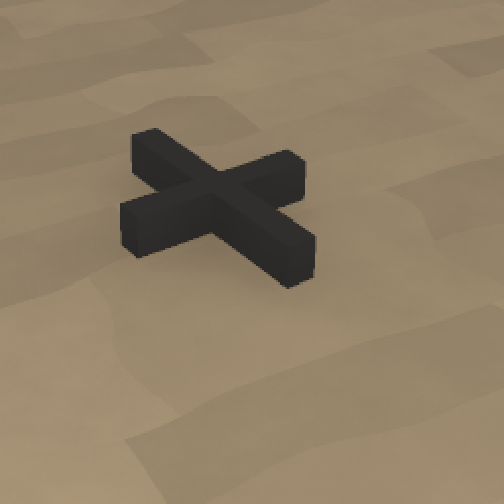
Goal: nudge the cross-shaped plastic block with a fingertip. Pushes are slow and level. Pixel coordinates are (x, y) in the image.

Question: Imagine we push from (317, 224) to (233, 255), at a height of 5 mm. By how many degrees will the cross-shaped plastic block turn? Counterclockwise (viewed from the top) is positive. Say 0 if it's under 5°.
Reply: -25
